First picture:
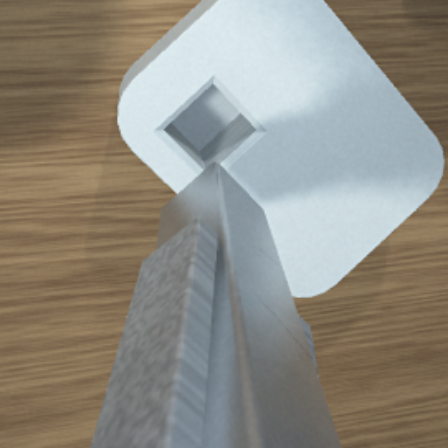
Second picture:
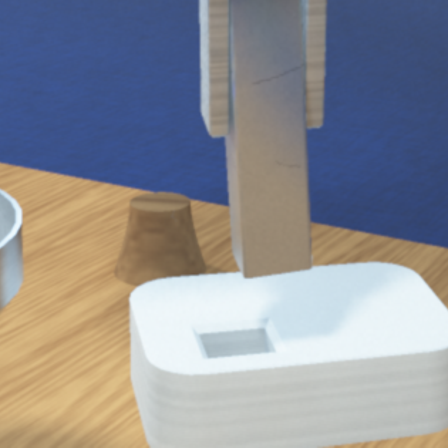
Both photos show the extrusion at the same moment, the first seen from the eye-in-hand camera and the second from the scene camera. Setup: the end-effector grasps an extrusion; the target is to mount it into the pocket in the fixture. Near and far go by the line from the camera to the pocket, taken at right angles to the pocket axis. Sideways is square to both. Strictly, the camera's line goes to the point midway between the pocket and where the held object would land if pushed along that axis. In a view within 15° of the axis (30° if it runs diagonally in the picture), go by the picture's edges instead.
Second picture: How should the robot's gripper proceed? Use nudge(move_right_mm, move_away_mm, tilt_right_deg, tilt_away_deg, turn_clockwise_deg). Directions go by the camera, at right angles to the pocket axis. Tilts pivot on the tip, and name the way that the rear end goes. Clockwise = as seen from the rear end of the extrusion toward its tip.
nudge(-7.2, 7.6, 4, 5, 0)
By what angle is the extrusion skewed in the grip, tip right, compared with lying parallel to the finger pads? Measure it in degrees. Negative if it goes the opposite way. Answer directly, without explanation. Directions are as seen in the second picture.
1
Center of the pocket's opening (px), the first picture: (211, 131)
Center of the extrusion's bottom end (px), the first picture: (213, 212)
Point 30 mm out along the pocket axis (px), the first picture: (235, 176)
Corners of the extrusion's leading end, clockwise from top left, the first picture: (158, 211), (215, 159), (266, 212), (210, 262)
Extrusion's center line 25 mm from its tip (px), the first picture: (219, 276)
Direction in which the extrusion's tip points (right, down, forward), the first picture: [-0.09, -0.18, 0.98]
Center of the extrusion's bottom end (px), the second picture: (271, 259)
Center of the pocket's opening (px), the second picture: (237, 337)
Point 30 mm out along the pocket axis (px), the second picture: (239, 212)
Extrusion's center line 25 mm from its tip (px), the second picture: (266, 153)
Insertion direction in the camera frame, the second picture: [-0.05, 0.97, 0.26]
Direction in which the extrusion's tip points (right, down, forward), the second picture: [0.00, 0.94, 0.34]
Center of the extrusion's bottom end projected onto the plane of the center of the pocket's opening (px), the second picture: (270, 351)
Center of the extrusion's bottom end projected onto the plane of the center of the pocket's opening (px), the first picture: (199, 174)
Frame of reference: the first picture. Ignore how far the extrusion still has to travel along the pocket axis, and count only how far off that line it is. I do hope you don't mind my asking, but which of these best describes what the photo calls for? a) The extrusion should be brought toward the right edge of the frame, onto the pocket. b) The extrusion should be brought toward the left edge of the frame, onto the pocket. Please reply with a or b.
a
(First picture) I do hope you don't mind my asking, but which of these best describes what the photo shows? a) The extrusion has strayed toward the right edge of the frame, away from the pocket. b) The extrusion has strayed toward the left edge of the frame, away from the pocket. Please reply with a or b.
b
